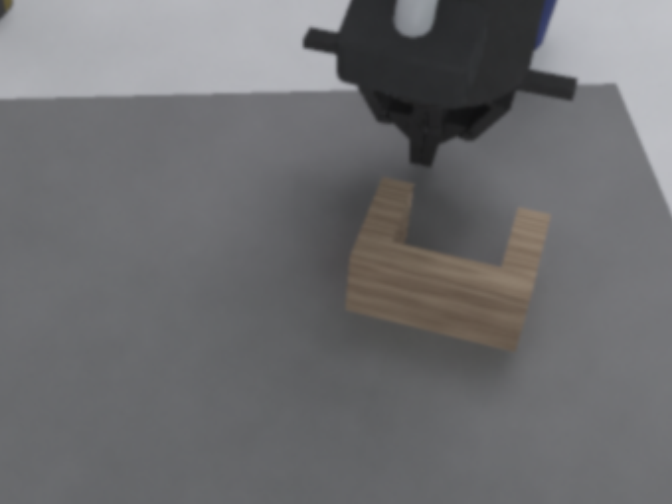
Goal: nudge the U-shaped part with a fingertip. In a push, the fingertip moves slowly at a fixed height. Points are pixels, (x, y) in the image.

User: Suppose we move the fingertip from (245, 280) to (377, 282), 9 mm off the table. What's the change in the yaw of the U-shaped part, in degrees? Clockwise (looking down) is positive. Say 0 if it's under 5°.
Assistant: 0
